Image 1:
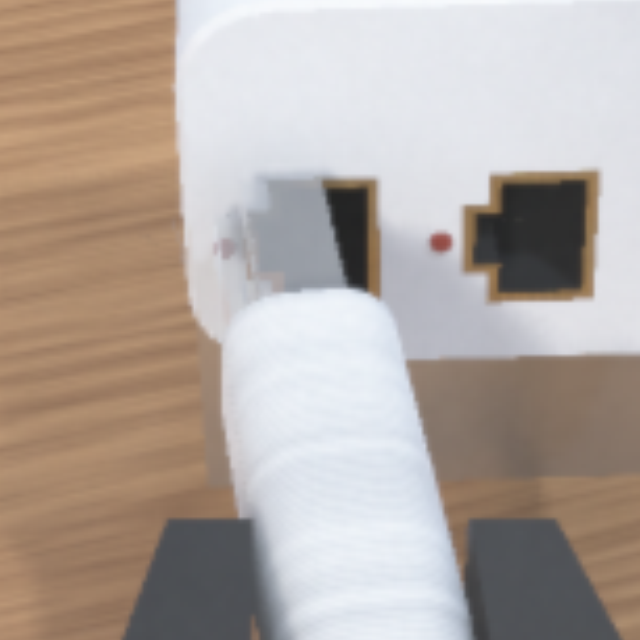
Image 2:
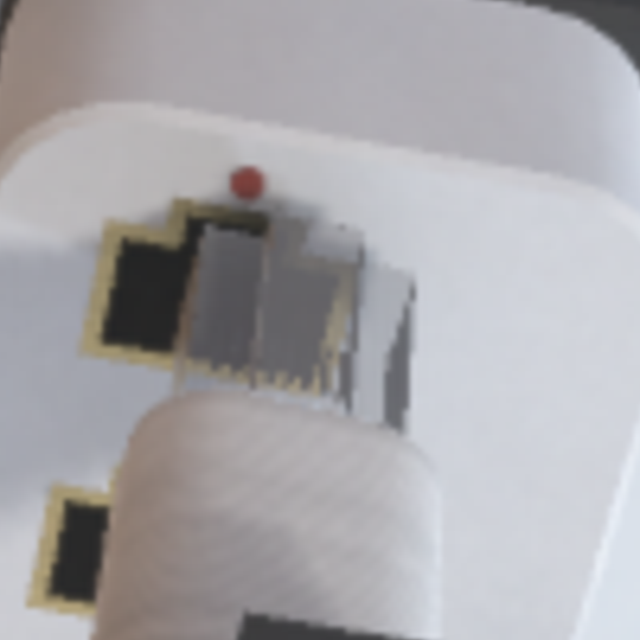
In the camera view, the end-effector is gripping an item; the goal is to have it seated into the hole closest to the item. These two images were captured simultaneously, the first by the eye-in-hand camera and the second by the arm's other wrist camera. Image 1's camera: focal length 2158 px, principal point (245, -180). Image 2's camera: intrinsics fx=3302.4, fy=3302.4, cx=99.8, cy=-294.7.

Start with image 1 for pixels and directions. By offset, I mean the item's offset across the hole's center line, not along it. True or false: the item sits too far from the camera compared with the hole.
False
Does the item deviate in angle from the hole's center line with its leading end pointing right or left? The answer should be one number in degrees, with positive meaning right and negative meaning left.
-7
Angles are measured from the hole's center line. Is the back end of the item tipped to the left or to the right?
right
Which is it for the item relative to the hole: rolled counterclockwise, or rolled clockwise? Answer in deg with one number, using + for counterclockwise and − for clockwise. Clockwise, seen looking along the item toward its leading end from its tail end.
-2
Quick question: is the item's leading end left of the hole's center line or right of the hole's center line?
left
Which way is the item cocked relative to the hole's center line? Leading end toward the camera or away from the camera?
toward
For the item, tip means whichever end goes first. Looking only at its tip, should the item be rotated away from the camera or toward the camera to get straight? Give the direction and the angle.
Away from the camera, 2°
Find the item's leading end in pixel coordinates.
(279, 230)
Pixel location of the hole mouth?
(325, 244)
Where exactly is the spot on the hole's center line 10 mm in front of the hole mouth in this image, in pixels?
(329, 325)
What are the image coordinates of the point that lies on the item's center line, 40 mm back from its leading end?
(361, 630)
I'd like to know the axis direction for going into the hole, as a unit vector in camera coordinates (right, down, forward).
[0.00, -0.50, 0.87]
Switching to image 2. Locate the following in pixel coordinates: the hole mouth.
(218, 309)
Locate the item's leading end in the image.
(297, 290)
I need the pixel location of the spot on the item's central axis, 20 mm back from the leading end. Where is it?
(269, 565)
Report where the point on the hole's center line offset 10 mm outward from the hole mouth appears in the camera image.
(213, 422)
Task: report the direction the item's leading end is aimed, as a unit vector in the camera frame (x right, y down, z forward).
[0.12, -0.53, 0.84]
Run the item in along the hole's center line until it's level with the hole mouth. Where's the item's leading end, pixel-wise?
(297, 264)
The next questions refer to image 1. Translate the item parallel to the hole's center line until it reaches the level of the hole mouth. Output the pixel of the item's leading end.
(279, 211)
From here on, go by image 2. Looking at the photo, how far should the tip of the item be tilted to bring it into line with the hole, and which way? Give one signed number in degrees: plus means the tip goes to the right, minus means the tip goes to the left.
-3°
